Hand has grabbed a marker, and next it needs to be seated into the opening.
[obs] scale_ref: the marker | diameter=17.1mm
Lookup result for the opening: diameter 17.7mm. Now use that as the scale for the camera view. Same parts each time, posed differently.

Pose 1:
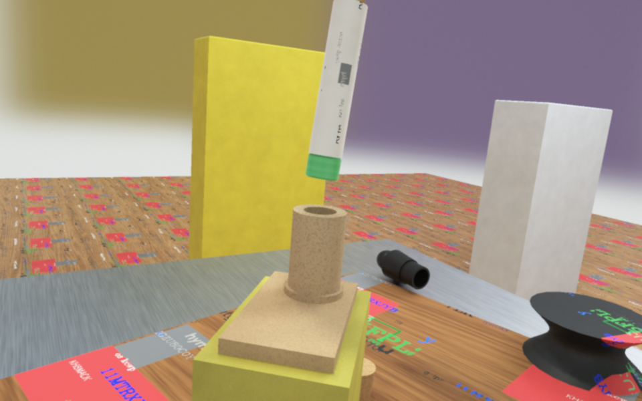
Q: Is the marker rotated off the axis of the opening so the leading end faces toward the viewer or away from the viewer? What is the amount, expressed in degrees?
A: toward, 5°
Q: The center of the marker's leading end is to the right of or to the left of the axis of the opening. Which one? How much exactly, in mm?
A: left, 0.7 mm
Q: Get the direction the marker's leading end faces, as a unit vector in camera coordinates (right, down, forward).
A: [-0.16, 0.98, 0.11]
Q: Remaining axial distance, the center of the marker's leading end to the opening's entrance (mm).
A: 18.2 mm

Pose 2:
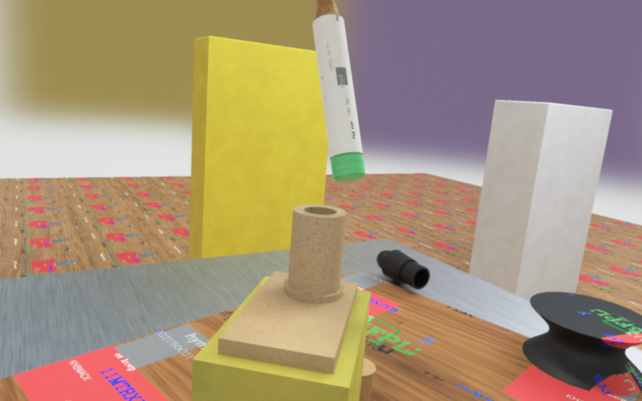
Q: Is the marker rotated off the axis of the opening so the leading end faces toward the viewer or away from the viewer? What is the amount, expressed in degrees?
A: toward, 20°
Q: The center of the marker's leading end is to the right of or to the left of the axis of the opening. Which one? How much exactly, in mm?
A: right, 13.7 mm
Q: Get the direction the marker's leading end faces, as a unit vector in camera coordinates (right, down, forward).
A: [0.12, 0.98, -0.15]
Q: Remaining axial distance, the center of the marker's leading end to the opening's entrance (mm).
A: 18.9 mm

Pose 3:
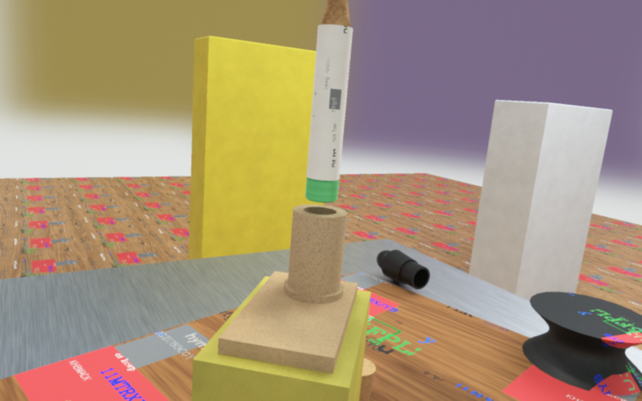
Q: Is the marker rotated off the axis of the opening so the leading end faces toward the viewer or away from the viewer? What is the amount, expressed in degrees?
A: 0°
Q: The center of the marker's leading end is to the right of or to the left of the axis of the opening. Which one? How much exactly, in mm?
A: 0.0 mm
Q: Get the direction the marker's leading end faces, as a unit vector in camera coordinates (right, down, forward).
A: [-0.08, 0.98, 0.20]
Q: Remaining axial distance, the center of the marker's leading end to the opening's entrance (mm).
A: 6.0 mm

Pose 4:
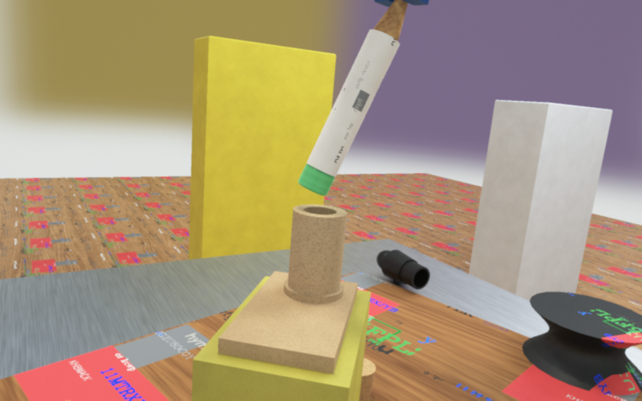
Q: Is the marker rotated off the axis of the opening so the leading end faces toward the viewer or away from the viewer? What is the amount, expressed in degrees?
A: toward, 4°
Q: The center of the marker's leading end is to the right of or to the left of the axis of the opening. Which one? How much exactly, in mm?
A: left, 5.4 mm
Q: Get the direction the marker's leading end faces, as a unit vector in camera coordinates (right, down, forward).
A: [-0.43, 0.89, 0.12]
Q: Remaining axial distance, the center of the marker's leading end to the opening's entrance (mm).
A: 10.3 mm

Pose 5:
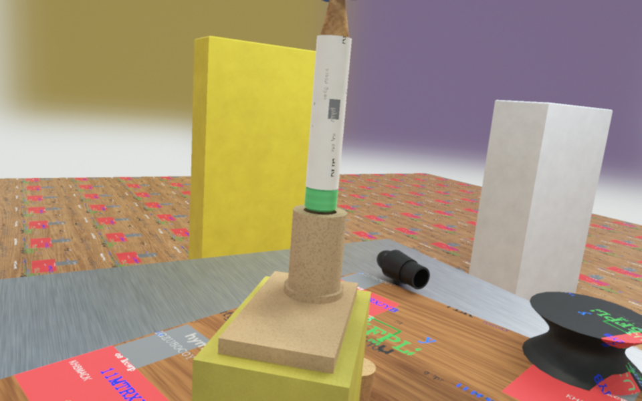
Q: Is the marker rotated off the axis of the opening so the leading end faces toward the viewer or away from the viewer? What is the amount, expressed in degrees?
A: 0°
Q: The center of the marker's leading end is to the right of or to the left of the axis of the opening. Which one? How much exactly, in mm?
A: left, 0.1 mm
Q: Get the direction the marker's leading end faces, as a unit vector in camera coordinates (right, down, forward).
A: [-0.08, 0.98, 0.20]
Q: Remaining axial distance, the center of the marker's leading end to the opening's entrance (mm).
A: 1.1 mm

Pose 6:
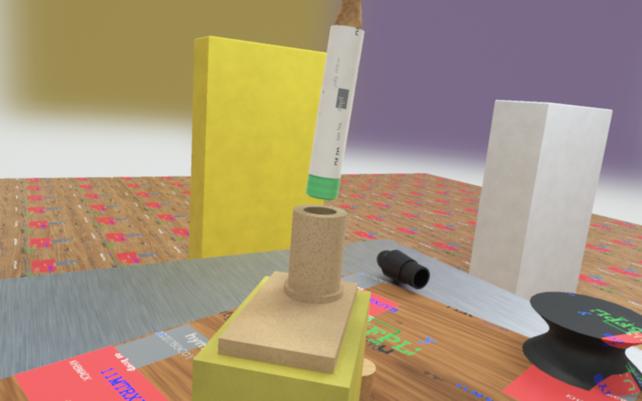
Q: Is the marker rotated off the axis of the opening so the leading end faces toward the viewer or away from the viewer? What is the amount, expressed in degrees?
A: toward, 1°
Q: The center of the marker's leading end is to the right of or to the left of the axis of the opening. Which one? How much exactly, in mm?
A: left, 0.1 mm
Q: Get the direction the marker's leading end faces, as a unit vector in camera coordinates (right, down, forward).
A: [-0.15, 0.97, 0.18]
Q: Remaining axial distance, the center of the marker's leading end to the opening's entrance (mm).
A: 6.7 mm
